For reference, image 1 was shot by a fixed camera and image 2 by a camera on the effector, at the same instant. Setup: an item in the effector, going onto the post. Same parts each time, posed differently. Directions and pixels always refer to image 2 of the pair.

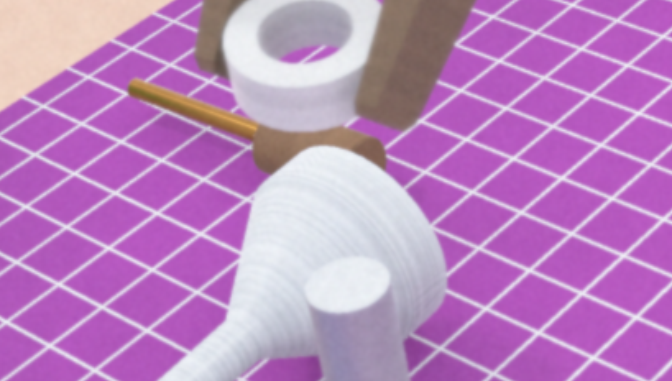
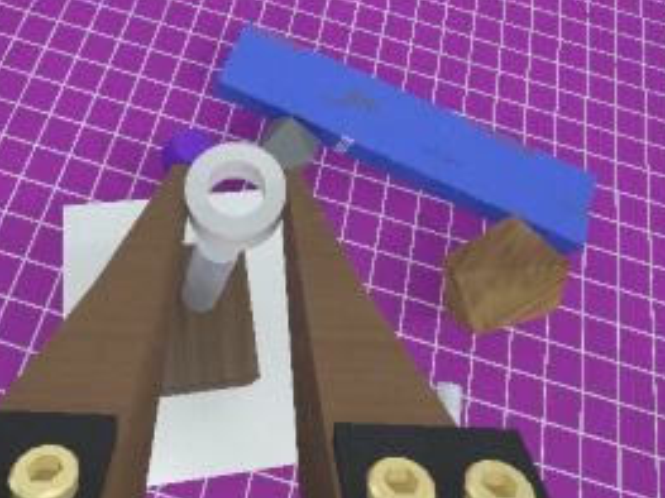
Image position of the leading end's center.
[235, 204]
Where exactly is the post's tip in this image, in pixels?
[220, 239]
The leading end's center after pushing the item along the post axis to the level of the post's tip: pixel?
[219, 246]

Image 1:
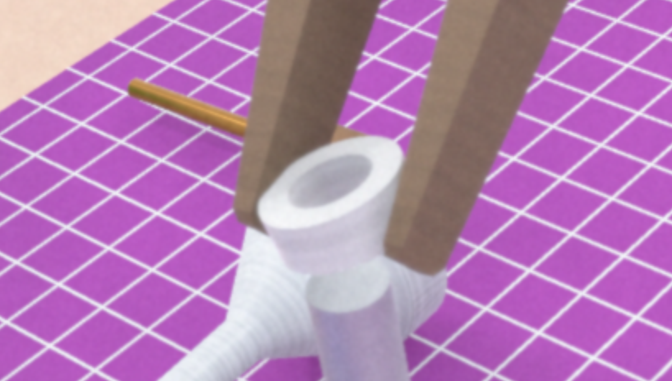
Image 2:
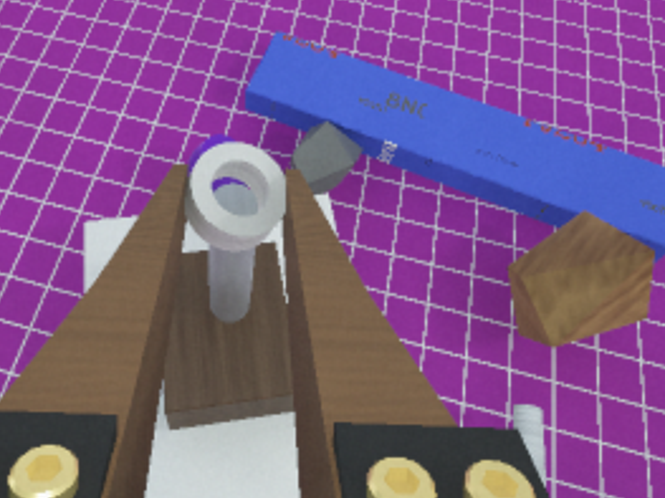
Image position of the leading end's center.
[230, 204]
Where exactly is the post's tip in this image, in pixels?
[233, 207]
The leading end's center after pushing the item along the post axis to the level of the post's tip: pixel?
[229, 219]
